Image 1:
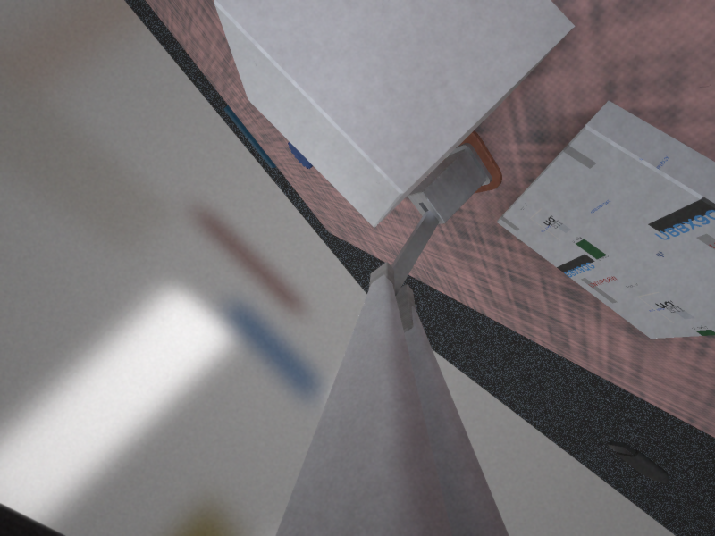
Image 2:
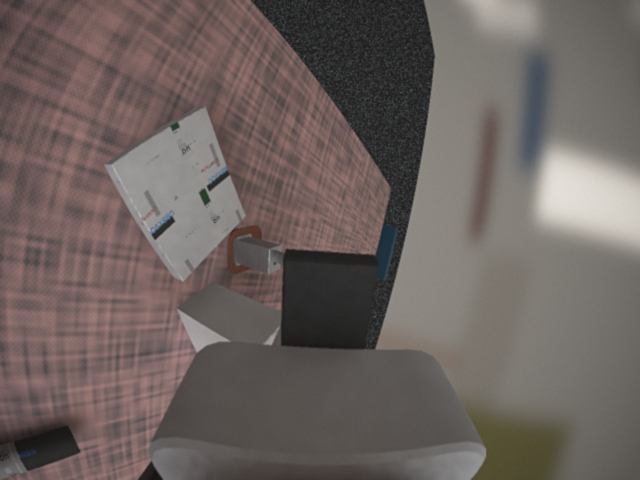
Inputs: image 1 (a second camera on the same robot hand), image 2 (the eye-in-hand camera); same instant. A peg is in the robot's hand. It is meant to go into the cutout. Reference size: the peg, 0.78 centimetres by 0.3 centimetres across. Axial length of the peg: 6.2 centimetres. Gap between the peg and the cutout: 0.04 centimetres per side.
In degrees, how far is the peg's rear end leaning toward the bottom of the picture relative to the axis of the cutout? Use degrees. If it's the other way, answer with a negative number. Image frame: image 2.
+5
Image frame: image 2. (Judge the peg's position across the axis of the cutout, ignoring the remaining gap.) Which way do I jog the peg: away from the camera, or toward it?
away
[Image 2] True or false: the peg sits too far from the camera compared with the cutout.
False
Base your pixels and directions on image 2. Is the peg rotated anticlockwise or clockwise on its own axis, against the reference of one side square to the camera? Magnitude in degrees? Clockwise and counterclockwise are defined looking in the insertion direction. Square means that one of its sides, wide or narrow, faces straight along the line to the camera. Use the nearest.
Hard to tell from this view: probably between 1° anticlockwise and 40° anticlockwise. I'd look again from closer, or from another side.
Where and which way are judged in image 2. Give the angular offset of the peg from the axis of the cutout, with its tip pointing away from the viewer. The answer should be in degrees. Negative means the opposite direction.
+20
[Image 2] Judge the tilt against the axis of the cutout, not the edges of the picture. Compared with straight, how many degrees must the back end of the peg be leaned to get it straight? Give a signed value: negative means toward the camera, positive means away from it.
+20°
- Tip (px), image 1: (432, 216)
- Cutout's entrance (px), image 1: (425, 209)
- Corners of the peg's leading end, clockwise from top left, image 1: (425, 212), (429, 210), (439, 221), (435, 223)
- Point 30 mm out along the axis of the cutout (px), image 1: (383, 251)
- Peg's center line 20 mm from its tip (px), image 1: (414, 245)
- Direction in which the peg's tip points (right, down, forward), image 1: [0.51, -0.73, 0.46]
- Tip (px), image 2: (274, 255)
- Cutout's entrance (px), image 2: (275, 259)
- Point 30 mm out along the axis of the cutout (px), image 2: (310, 270)
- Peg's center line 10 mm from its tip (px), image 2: (281, 258)
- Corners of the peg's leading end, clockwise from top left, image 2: (272, 250), (275, 249), (275, 260), (272, 260)
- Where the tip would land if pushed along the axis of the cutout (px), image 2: (273, 254)
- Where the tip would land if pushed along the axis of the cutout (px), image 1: (433, 215)
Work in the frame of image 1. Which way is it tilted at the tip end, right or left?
left
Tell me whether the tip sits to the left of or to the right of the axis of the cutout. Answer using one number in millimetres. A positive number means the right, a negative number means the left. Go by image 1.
+4.9
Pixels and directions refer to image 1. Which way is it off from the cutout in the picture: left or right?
Right
